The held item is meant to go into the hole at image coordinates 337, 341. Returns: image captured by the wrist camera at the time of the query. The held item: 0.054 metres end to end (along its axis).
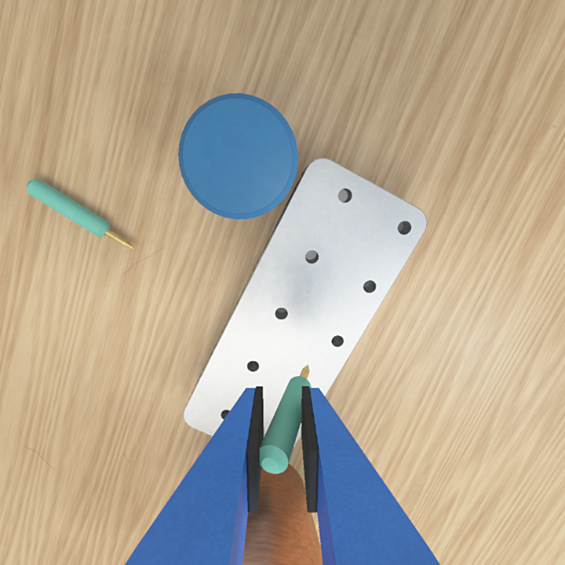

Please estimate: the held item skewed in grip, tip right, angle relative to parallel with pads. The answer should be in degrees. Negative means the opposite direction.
+14
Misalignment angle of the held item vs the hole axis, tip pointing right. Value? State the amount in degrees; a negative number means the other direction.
+14
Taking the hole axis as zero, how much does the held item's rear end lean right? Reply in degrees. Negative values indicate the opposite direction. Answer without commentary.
-14
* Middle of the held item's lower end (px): [307, 364]
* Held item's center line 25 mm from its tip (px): [294, 400]
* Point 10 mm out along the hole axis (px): [341, 350]
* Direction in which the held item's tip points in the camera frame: [0.24, -0.24, 0.94]
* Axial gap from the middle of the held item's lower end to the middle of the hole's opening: 17.7 mm
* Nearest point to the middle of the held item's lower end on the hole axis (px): [344, 359]
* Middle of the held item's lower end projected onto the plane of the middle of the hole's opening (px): [305, 346]
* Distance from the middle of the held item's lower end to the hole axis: 14.5 mm
